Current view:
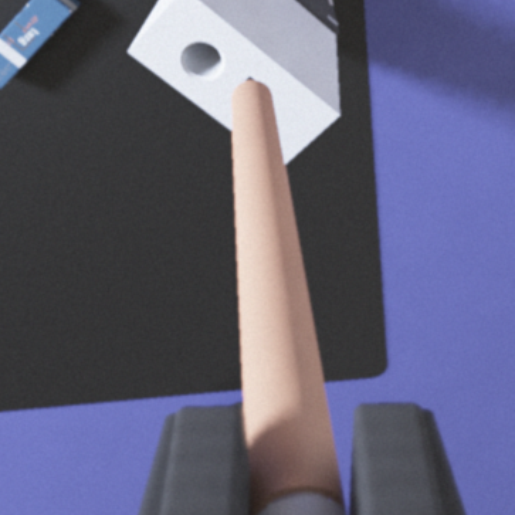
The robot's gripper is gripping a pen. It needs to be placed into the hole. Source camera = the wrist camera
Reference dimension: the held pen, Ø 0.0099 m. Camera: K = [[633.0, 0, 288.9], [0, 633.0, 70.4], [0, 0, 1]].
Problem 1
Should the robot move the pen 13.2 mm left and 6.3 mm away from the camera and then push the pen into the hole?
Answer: Not yet. Swing the pen's rear end 6.9° left and 5.9° away from the camera, pivoting on its leading end. Then make that move, and push it straight in.

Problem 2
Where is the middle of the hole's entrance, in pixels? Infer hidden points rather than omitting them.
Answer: (202, 61)

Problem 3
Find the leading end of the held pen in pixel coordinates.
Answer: (249, 77)

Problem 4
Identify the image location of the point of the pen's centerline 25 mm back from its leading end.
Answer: (254, 124)

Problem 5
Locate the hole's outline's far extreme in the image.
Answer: (198, 77)

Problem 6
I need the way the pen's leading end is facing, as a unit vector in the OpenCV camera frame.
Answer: [-0.10, -0.40, 0.91]

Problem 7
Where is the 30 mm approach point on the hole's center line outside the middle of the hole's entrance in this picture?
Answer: (181, 118)

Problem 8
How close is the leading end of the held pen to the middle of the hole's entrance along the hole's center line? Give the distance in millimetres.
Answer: 13.3 mm

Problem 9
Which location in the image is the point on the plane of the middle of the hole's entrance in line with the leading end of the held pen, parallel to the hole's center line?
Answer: (254, 55)
